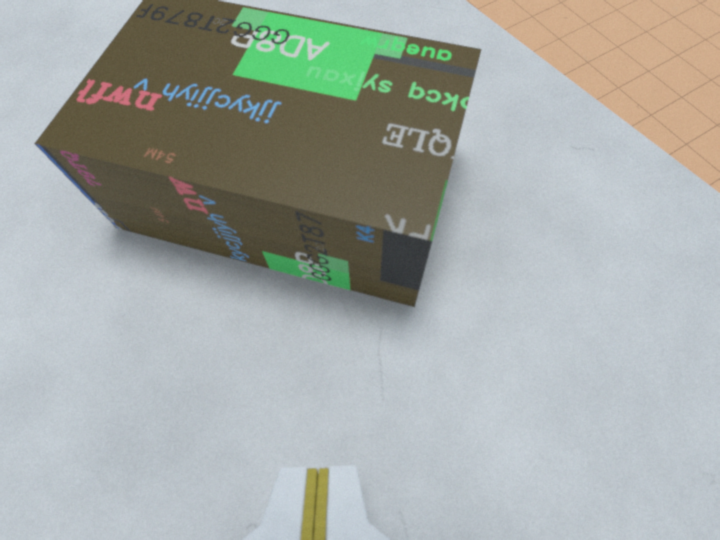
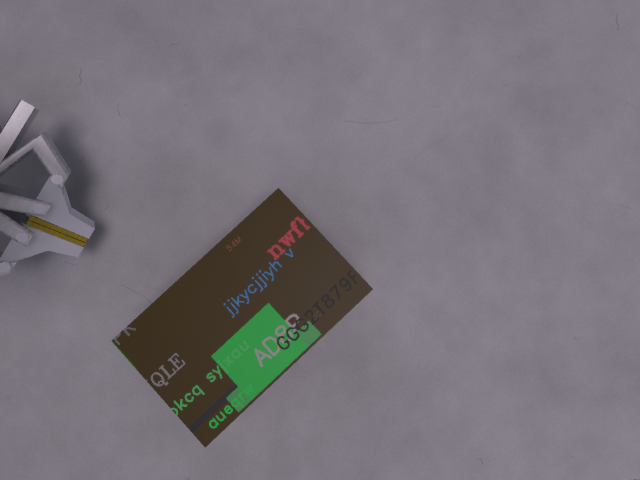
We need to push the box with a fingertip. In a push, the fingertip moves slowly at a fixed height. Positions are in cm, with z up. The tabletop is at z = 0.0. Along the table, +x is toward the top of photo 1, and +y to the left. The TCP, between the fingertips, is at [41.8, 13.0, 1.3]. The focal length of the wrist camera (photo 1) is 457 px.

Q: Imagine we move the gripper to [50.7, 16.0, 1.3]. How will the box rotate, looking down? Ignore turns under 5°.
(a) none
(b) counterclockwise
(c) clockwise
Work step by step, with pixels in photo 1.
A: The push goes from [321, 494] to [234, 166].
In photo 1, it goes mostly up.
The center of mass is at [282, 146]. Projected to the push's height, it's at [286, 162].
The push's line passes left of the center of mass.
Pushing up, left of the center of mass, turns it clockwise.
Answer: c
